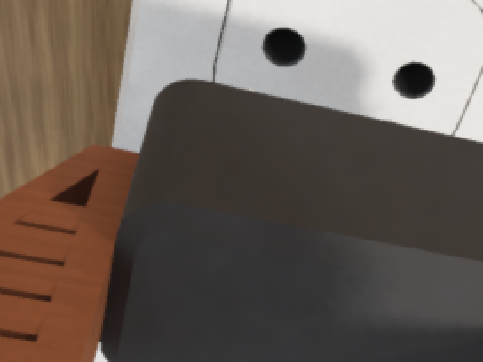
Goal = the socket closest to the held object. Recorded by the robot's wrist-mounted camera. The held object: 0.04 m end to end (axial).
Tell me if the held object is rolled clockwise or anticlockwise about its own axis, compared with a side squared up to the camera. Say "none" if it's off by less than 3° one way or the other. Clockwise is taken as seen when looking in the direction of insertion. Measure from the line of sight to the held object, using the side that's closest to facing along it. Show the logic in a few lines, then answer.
Across its tip, its midline runs from (231, 96) to (399, 133)
Square to the camera, that would run from (230, 117) to (403, 113)
So it's rolled about 16° clockwise
So: Clockwise

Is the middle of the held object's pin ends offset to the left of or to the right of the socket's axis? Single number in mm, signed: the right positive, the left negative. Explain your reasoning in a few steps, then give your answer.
Tip at (317, 115), socket at (350, 64)
Gap along the axis ≈ 9.1 mm
Pushed straight in, it lands at (319, 81)
Its miss has a component of 30.4 px to the left
Scale that way ≈ 7.07 px/mm
Offset = 30.4 / 7.07 = 4.3 mm
So: -4.3

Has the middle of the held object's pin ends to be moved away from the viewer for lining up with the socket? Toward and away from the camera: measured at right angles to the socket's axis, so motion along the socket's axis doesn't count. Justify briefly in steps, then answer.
Tip at (317, 115), socket at (350, 64)
Gap along the axis ≈ 9.1 mm
Pushed straight in, it lands at (319, 81)
Its miss has a component of 18.4 px away from the viewer
Scale that way ≈ 6.26 px/mm
Offset = 18.4 / 6.26 = 2.9 mm
So: No

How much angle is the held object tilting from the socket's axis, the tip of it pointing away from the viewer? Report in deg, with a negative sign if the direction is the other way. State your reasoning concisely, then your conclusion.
If it were straight, the held object would be seen about 32° from end-on
It's seen about 32° from end-on
Its tail end leans 32 - 32 = 0°
So: 0

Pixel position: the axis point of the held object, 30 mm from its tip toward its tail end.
(321, 269)

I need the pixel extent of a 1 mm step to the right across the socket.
7.1

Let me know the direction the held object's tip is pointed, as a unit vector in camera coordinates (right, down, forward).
[-0.04, -0.60, 0.80]

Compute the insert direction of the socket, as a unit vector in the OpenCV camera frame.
[0.00, -0.59, 0.81]
